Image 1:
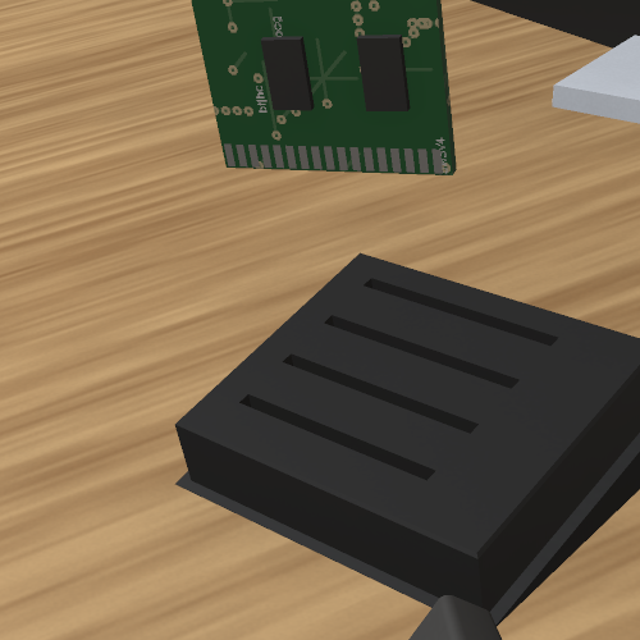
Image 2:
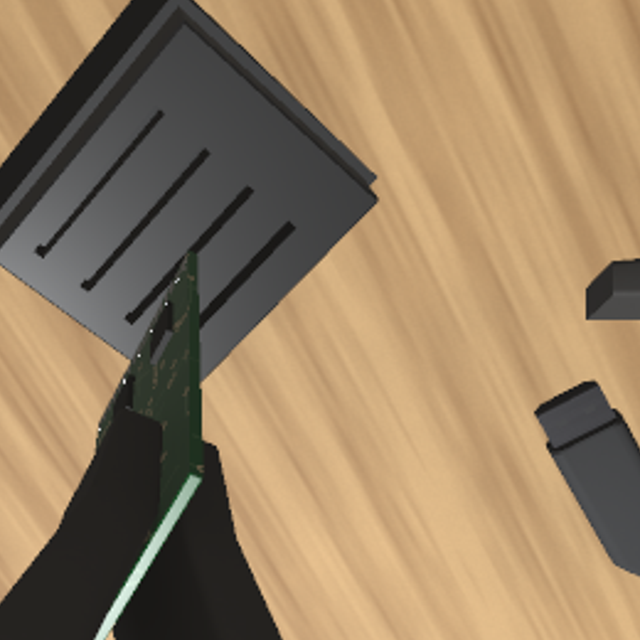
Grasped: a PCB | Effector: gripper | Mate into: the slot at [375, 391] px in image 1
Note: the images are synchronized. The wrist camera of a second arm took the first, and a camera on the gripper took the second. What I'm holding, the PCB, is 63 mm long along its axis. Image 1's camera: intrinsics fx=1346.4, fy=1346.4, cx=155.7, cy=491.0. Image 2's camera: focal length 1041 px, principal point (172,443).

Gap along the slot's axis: 34.4 mm

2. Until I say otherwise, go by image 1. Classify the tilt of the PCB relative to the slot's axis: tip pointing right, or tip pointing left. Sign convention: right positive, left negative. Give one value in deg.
0

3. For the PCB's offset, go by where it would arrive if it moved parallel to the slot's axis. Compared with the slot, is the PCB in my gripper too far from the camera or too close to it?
It's too far from the camera.

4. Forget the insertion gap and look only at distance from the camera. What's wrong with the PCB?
Too far from the camera.

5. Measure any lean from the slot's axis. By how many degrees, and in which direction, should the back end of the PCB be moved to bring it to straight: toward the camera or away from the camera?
5°, toward the camera

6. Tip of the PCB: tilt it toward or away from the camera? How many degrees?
Away, 5°
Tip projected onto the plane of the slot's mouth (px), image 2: (136,262)
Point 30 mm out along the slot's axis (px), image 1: (351,231)
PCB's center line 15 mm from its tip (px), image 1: (321,70)
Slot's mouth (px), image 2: (187,256)
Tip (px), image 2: (145,341)

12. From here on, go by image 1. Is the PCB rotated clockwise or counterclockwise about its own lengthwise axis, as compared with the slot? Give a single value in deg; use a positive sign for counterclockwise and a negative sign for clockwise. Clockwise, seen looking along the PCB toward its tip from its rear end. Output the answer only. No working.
15

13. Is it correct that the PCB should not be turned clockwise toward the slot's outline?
No
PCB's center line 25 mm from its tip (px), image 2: (140,419)
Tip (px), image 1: (336,169)
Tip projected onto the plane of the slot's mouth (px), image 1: (365,353)
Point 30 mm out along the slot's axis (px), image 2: (202,324)
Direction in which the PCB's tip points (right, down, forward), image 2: [0.01, -0.53, 0.85]
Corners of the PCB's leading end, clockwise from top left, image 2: (188,249), (197,254), (107,425), (98,421)
